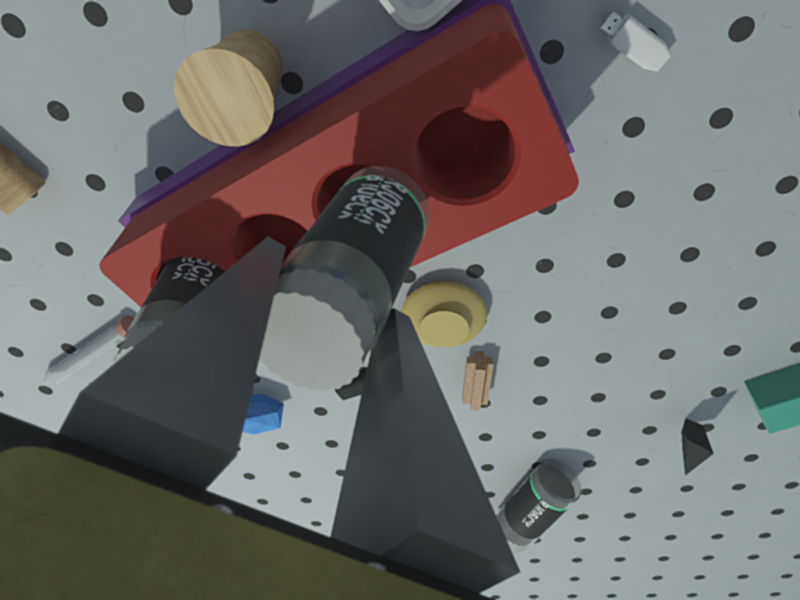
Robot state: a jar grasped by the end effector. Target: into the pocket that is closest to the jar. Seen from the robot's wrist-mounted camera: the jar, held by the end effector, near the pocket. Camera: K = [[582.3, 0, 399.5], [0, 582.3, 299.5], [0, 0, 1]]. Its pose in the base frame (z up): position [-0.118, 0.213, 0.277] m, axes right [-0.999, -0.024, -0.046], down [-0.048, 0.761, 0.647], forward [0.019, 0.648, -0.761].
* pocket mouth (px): x=362, y=209
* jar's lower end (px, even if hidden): x=385, y=208
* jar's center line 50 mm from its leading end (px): x=346, y=273
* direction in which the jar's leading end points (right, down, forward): [0.24, -0.56, 0.79]
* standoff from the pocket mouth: 13 mm
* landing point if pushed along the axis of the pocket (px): x=387, y=192
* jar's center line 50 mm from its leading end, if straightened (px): x=376, y=285
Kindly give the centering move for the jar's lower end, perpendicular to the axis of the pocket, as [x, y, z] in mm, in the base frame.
[10.6, 8.8, 0.0]
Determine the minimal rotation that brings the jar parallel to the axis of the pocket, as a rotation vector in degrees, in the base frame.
[-4, -12, 0]
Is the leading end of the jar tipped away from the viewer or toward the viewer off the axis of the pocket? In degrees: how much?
away, 3°
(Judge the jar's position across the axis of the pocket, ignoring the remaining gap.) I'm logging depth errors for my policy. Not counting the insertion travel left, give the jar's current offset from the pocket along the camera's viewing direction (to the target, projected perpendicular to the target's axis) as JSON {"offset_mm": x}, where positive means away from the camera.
{"offset_mm": -10}
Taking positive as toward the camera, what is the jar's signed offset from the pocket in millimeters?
+10 mm
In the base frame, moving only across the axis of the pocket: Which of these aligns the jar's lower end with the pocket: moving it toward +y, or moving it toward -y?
+y
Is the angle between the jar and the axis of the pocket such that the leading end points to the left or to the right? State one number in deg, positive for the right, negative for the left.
+12
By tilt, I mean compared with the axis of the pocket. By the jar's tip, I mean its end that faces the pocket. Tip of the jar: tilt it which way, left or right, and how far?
12° to the left
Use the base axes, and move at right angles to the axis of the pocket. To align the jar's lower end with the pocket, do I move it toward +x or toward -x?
+x
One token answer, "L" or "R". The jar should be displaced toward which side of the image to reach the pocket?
L
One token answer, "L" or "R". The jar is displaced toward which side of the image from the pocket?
R
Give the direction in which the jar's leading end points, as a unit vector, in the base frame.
[-0.20, 0.08, -0.98]
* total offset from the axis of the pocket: 14 mm
